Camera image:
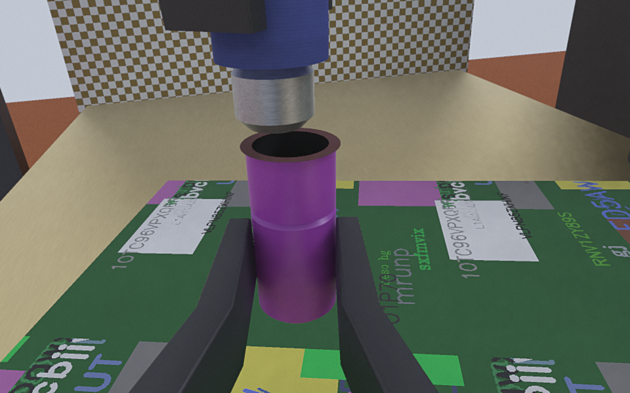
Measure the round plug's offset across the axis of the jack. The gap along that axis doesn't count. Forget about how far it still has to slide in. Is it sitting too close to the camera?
Yes
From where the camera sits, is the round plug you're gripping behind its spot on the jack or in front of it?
In front
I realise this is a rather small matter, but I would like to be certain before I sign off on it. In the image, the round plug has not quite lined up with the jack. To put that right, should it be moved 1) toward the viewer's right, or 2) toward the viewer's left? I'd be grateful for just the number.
1
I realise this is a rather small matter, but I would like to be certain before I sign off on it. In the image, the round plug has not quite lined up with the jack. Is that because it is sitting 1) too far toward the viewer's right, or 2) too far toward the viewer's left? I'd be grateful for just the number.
2
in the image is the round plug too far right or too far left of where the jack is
too far left
